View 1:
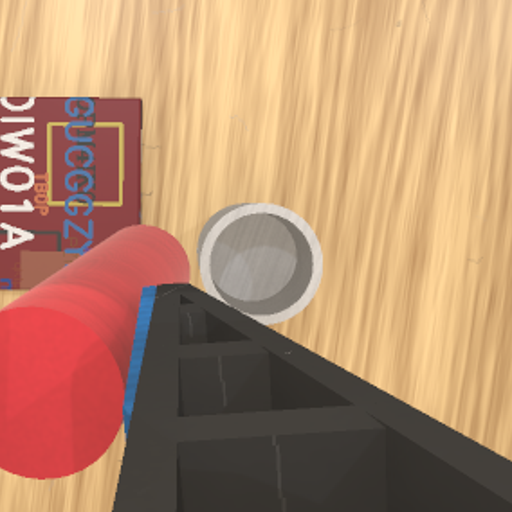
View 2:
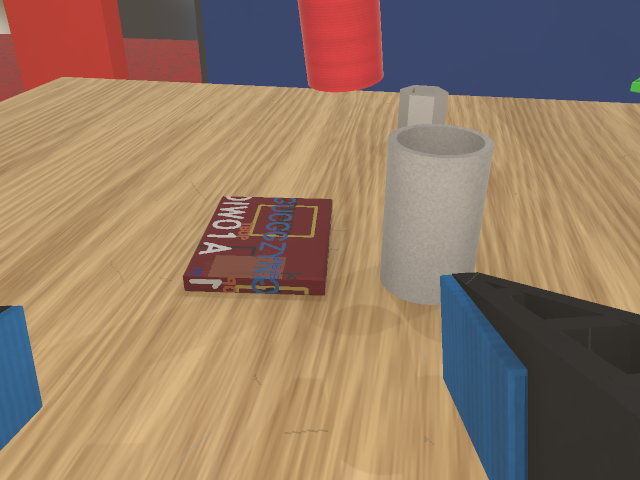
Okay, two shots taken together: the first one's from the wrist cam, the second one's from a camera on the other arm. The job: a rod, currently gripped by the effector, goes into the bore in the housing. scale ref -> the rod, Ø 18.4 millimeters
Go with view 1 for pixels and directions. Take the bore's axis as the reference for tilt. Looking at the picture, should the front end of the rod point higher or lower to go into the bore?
lower
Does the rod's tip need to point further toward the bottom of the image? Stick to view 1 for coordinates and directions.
Yes
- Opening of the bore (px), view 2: (440, 139)
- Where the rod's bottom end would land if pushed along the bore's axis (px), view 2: (344, 138)
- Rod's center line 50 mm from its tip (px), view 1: (73, 350)
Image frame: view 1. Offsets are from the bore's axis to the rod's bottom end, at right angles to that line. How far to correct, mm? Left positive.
-24.5 mm
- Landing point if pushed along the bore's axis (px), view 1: (147, 264)
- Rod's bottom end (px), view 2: (345, 78)
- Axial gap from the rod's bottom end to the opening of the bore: 15.1 mm
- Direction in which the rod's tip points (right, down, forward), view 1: [0.13, -0.14, 0.98]
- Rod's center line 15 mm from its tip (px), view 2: (339, 14)
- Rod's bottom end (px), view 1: (143, 271)
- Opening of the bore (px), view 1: (261, 264)
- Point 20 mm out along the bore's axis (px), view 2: (449, 59)
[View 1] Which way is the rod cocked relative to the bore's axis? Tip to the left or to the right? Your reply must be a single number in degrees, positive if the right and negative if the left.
6.2
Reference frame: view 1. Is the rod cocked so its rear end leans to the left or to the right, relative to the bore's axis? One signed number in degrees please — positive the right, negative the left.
-6.2
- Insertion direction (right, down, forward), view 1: [0.02, -0.04, 1.00]
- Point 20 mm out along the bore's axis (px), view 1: (273, 273)
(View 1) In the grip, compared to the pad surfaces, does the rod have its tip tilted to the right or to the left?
Right
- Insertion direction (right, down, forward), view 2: [0.00, 0.88, 0.48]
